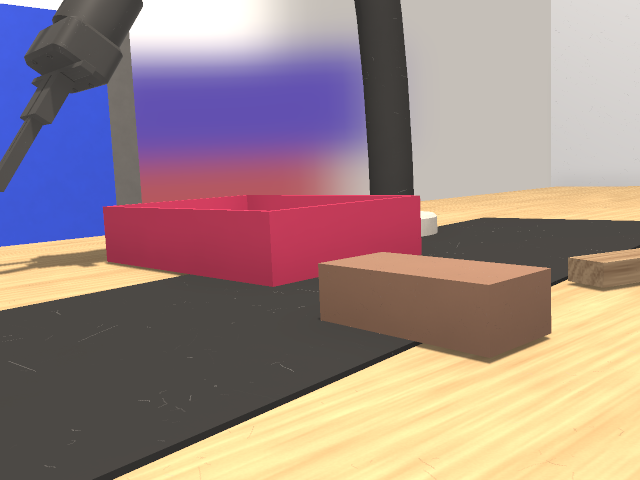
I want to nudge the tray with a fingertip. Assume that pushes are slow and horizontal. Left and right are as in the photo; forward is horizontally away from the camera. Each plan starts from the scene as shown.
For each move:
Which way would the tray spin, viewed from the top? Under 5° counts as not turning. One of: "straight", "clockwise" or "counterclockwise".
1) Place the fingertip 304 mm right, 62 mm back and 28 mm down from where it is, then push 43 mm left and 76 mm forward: counterclockwise
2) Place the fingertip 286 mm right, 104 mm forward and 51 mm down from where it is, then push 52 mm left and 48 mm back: straight
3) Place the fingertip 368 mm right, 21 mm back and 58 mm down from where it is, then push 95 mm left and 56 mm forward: counterclockwise
